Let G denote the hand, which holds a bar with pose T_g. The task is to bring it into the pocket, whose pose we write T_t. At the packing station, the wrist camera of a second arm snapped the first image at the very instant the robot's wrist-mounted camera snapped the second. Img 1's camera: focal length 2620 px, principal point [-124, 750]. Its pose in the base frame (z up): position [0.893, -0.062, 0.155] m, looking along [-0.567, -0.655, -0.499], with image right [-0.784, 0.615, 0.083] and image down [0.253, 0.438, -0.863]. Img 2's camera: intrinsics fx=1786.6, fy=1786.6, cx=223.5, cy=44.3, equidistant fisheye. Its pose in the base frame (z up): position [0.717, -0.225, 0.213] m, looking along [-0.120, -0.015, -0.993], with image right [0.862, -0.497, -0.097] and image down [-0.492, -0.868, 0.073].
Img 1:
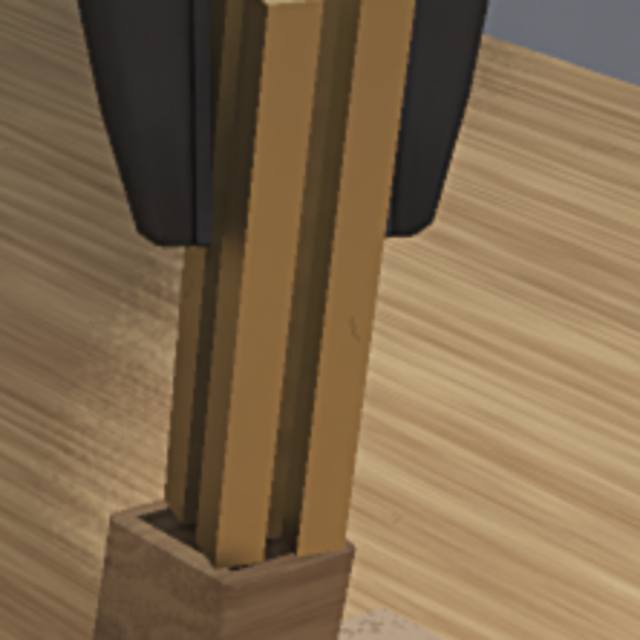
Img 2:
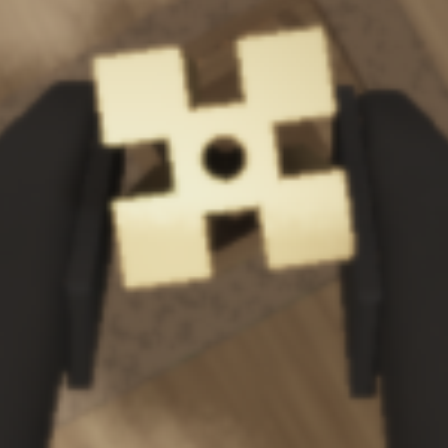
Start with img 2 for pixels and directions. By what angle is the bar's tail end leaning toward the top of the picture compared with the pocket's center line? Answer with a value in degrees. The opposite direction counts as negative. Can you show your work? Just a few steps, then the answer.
Tip at [226, 134]
50 mm back along its center line: [224, 152]
If it were straight, that would be at [160, 219]
The difference has a component of 67.5 px toward the top of the picture
At about 13.75 px/mm, that's 67.5 / 13.75 = 4.9 mm
Its tail end leans asin(4.9 / 50) = 6° that way, so its tip points toward the bottom of the picture
=> 6

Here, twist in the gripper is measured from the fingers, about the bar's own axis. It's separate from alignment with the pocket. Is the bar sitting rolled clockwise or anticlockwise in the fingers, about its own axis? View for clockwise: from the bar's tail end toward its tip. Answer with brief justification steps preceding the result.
Across its tip, its midline runs from [151, 144] to [300, 124]
Square in the fingers, that would run from [151, 132] to [301, 136]
So it's rolled about 10° anticlockwise
=> anticlockwise

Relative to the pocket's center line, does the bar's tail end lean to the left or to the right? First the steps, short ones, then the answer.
Tip at [226, 134]
50 mm back along its center line: [224, 152]
If it were straight, that would be at [160, 219]
The difference has a component of 64.2 px to the right
At about 13.84 px/mm, that's 64.2 / 13.84 = 4.6 mm
Its tail end leans asin(4.6 / 50) = 5° that way, so its tip points to the left
=> right

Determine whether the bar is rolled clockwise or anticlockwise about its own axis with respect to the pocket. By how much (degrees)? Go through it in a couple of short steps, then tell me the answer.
Across its tip, its midline runs from [151, 144] to [300, 124]
Matched to the pocket, that would run from [161, 171] to [291, 97]
So it's rolled about 22° clockwise
=> 22 deg clockwise

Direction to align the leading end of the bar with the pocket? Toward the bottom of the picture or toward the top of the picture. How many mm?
1.9 mm down

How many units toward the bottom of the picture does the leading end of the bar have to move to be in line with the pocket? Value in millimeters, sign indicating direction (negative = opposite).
1.9
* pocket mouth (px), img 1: [233, 529]
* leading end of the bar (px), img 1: [252, 524]
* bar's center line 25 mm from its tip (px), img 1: [274, 316]
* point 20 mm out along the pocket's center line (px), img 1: [261, 358]
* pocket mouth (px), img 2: [242, 151]
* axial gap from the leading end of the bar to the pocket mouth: 1.5 mm
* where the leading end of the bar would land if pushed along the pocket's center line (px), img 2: [227, 132]
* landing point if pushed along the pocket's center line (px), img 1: [250, 536]
